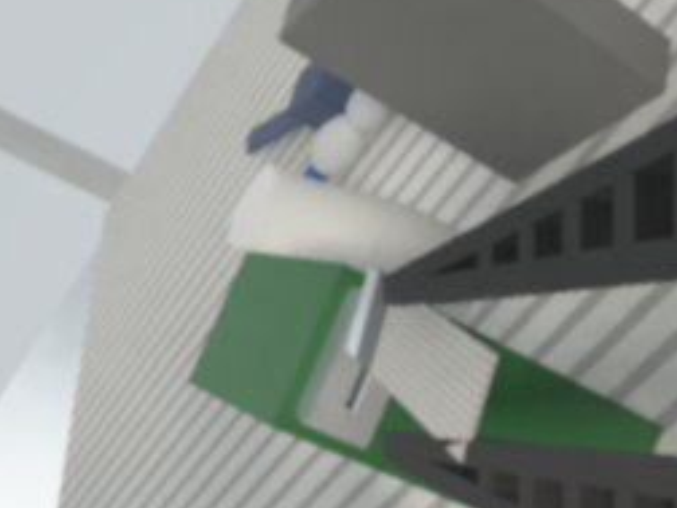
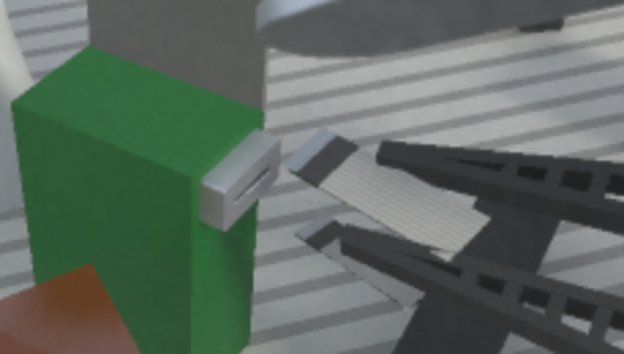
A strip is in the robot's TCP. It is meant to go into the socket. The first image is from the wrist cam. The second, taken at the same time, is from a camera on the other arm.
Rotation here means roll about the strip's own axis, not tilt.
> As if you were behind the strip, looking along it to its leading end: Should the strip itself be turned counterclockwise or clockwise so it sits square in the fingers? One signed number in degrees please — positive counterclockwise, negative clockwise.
10
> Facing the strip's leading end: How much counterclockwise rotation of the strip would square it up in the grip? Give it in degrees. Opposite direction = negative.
-10
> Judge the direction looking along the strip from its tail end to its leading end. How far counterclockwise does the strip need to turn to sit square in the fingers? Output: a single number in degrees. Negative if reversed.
10
